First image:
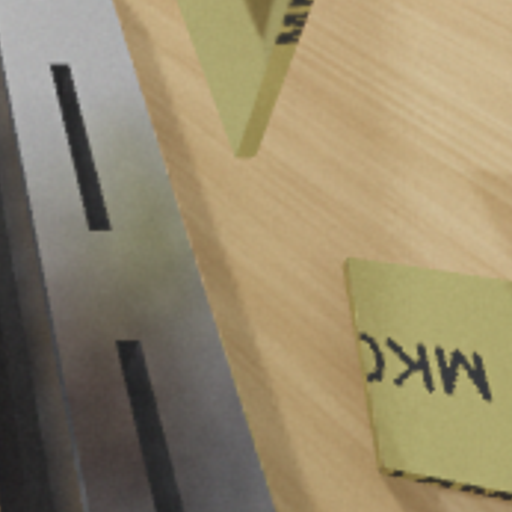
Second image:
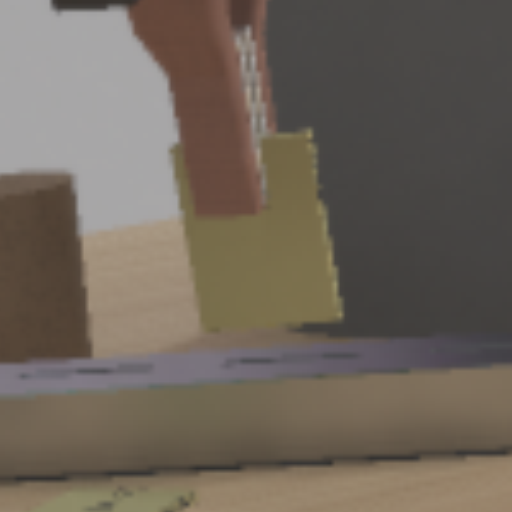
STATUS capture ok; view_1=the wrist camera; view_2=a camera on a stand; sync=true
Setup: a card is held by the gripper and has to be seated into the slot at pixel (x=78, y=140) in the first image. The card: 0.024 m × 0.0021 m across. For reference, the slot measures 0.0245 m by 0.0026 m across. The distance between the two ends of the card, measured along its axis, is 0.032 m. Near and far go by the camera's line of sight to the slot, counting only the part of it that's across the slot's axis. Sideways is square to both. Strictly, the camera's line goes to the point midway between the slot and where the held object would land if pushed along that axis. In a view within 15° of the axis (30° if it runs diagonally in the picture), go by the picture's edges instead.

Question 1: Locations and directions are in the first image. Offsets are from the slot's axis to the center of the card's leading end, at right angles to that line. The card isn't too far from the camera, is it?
Yes, it is.
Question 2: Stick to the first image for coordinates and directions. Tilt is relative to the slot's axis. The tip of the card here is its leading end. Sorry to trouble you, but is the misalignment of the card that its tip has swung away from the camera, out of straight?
Yes
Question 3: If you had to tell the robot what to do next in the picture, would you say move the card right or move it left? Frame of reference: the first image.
I'd say move it left.
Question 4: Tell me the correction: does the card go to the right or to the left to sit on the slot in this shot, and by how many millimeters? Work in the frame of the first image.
To the left, 11.5 millimeters
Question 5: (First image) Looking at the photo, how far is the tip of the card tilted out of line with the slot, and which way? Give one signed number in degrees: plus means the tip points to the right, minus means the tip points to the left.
4°
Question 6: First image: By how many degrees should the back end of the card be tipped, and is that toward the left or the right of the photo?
4°, toward the right.
